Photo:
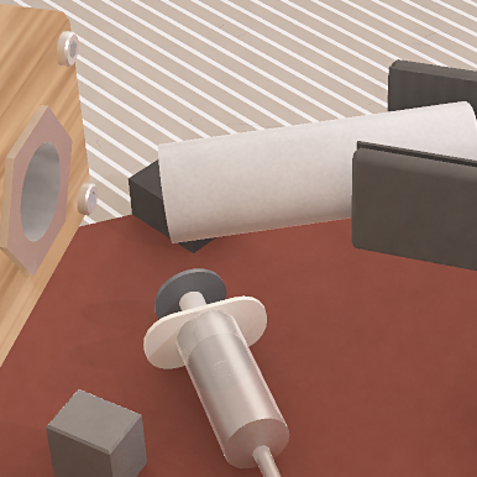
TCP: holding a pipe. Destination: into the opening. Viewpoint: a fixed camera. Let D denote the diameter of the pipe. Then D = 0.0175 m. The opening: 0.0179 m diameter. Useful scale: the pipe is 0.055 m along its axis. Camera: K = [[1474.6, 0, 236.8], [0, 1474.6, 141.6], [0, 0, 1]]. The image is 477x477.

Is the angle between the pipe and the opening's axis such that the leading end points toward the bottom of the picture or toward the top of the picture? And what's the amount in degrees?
Down, 16.8°
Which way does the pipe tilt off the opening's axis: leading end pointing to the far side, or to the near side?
Near side
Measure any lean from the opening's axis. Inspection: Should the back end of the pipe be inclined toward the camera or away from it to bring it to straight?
The back end should be inclined 12.7° toward the camera.
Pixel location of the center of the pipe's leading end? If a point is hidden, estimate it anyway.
[165, 193]
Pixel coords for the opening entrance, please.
[41, 191]
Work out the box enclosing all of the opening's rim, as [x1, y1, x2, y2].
[20, 141, 60, 241]
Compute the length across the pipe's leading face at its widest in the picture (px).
100 px
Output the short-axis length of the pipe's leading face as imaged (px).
6 px
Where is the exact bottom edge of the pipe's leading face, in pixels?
[172, 243]
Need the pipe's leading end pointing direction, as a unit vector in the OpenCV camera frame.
[-0.99, 0.14, 0.01]
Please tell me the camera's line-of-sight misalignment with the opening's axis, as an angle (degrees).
68.8°
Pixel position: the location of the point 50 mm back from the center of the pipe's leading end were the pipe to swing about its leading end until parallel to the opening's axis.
[450, 237]
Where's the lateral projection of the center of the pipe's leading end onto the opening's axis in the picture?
[160, 210]
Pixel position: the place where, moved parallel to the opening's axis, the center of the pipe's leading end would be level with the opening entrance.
[47, 175]
